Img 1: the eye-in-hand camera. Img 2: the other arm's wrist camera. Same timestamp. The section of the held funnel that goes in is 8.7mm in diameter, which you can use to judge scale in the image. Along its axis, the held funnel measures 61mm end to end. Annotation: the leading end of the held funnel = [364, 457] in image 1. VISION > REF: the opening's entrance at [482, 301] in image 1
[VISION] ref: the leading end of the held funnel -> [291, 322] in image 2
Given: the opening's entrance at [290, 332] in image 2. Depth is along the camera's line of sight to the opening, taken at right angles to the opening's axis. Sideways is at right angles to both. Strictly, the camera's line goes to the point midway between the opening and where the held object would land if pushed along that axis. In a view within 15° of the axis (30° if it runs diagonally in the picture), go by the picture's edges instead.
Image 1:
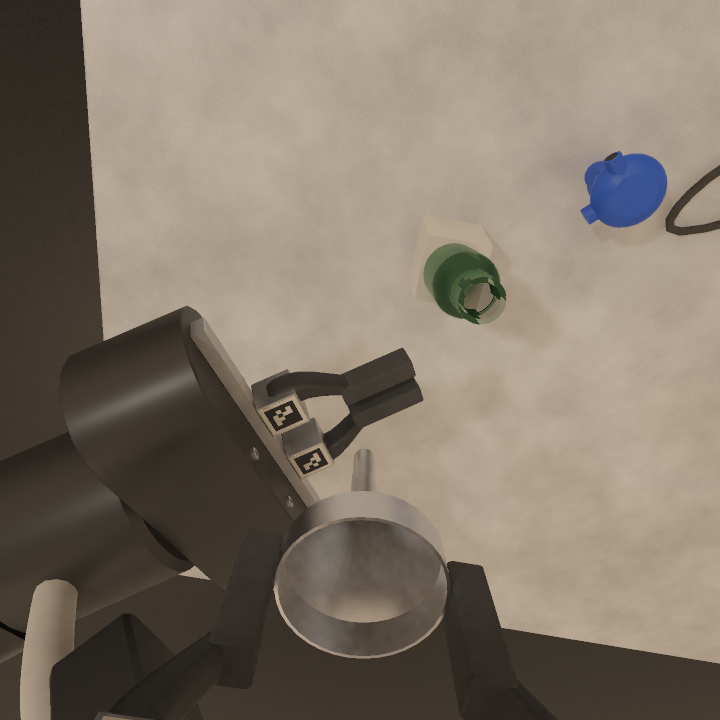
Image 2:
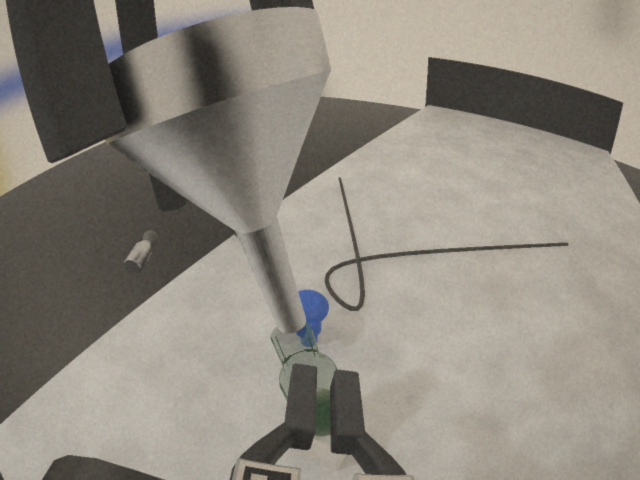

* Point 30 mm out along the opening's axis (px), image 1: [500, 318]
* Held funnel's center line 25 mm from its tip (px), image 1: [363, 499]
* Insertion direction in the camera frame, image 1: [0.01, -0.32, 0.95]
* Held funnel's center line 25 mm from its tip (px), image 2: [258, 230]
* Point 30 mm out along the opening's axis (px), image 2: [272, 284]
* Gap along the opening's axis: 60.1 mm
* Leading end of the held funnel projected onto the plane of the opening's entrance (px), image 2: [338, 442]
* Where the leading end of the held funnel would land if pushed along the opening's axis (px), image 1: [364, 391]
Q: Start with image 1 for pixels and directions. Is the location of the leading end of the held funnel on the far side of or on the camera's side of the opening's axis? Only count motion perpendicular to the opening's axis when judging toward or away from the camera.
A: Far side
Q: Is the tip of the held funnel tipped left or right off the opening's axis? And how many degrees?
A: 0°
